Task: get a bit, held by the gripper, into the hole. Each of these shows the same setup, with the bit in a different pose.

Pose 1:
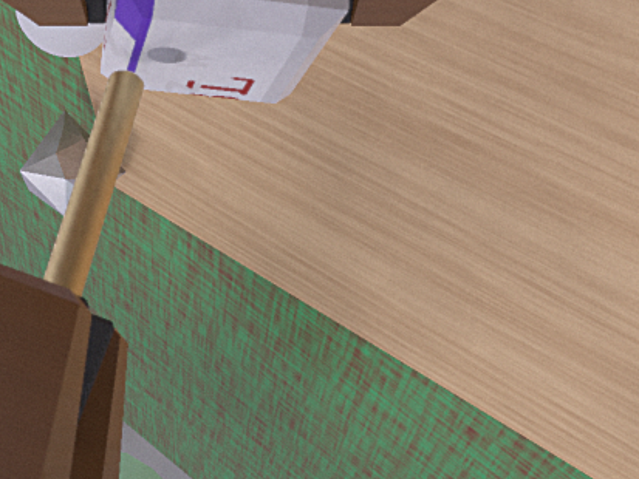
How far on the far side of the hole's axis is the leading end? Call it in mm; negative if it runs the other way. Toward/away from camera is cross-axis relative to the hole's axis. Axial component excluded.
3
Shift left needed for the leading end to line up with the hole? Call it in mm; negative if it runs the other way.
-4
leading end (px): (127,79)
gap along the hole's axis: 2 mm

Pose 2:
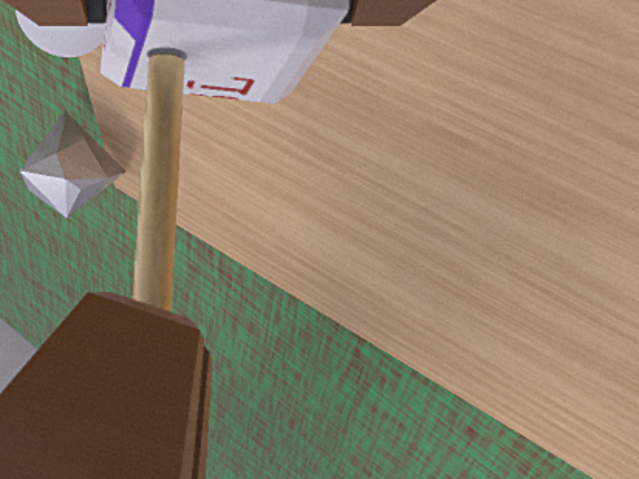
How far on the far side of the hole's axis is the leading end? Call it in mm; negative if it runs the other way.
0
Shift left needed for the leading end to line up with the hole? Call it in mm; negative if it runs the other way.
0
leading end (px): (166,58)
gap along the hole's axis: 0 mm

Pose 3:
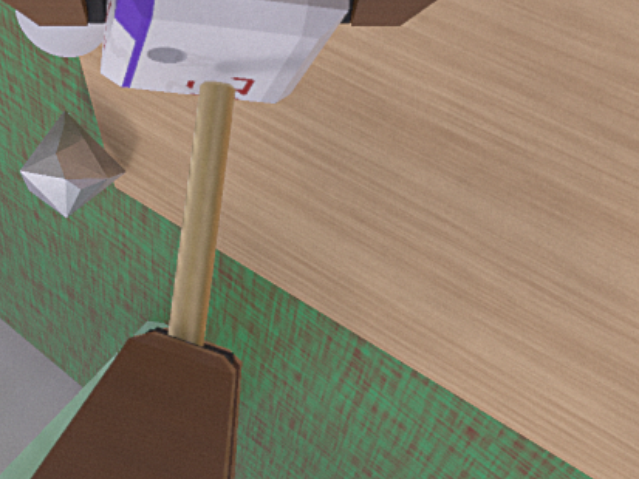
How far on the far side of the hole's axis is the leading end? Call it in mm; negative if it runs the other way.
3
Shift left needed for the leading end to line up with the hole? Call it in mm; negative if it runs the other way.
6
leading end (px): (218,83)
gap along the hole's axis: 2 mm

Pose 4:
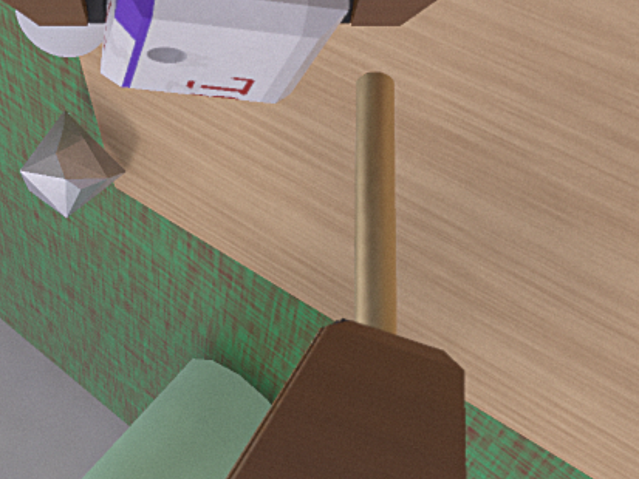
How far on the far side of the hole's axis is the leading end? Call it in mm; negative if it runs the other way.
-2
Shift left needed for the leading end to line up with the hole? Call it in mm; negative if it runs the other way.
22
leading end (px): (374,80)
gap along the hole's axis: 3 mm
